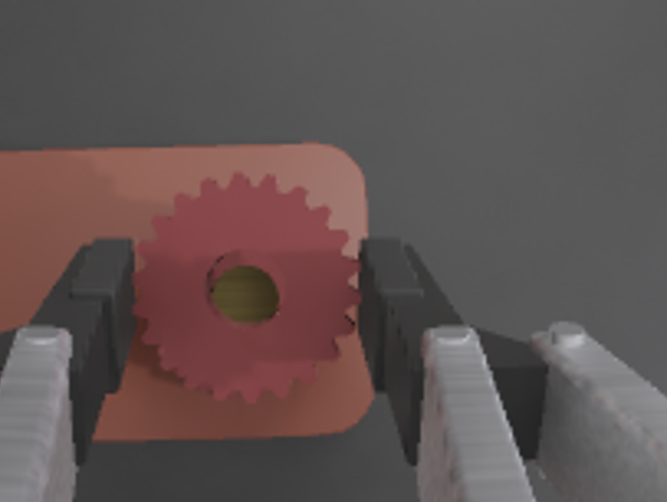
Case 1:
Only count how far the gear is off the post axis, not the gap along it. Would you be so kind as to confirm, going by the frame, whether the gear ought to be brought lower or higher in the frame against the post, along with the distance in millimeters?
Lower, 1.7 mm

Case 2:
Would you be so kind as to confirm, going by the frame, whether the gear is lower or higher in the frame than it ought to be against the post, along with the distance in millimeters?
Higher, 1.7 mm

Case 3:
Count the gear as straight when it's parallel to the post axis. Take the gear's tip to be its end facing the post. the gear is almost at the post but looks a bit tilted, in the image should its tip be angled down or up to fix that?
its tip should be angled down.
